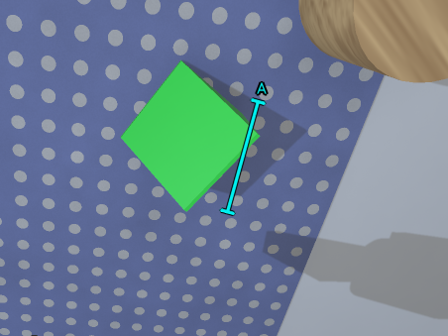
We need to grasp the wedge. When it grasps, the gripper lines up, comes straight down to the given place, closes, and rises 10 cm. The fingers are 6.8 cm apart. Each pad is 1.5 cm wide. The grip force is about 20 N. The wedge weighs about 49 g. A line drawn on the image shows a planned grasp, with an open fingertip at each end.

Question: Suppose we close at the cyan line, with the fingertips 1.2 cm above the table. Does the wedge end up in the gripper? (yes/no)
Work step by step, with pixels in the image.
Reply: Open fingertips: [227, 211] and [258, 101]
Way in: clear.
The fingers overlap it by 2.8 cm from their tips.
They meet a corner or a slope.
That's too steep for friction to hold.
Answer: no
